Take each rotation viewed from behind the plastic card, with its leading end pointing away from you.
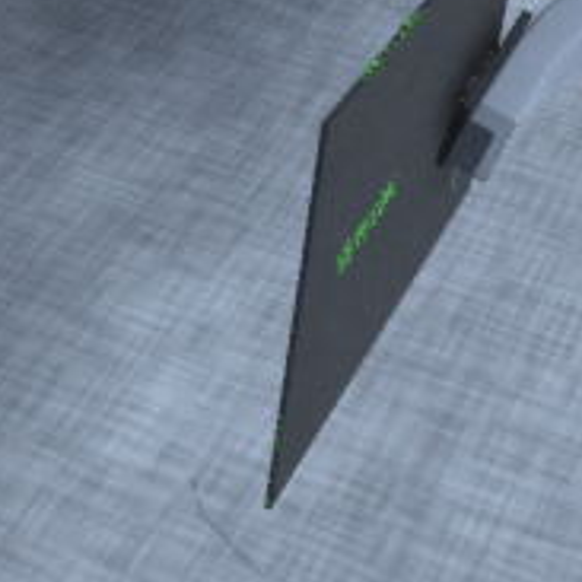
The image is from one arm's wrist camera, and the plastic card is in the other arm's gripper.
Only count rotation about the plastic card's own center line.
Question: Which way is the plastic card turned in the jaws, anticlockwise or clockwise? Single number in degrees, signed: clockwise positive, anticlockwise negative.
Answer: 15

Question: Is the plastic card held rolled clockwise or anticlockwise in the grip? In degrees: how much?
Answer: 15 degrees clockwise
